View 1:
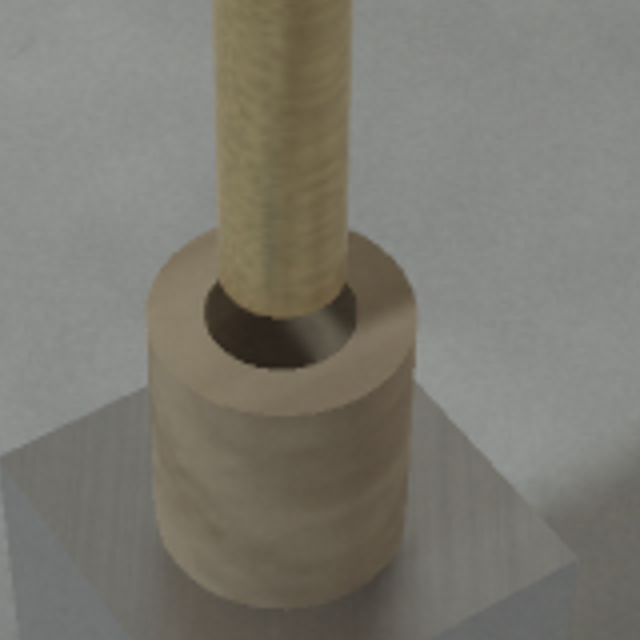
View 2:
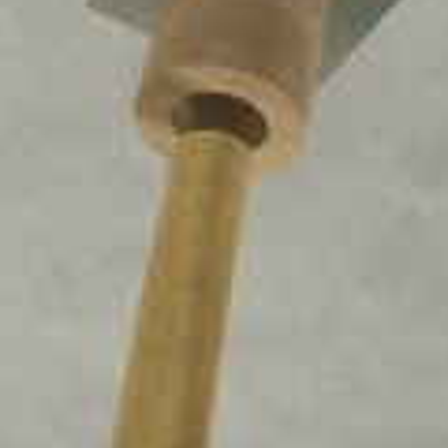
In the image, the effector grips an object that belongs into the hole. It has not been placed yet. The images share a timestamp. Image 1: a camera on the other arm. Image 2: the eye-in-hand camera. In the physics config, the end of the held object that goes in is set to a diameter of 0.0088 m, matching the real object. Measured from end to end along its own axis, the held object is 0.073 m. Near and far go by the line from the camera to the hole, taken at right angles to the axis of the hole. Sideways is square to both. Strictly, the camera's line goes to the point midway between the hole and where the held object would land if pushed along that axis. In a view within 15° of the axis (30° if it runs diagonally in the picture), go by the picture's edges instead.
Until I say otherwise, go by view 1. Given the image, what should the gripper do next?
It's lined up and straight, so slide it straight in.
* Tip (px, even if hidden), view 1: (282, 281)
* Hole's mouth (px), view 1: (281, 311)
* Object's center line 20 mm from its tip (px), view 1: (282, 67)
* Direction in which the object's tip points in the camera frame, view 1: [0.05, 0.71, 0.70]
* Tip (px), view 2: (215, 148)
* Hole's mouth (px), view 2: (219, 125)
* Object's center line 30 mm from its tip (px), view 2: (167, 404)
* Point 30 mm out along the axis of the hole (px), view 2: (170, 373)
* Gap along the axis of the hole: 3.3 mm
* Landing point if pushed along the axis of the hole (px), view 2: (220, 124)
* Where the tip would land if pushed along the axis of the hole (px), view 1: (282, 313)
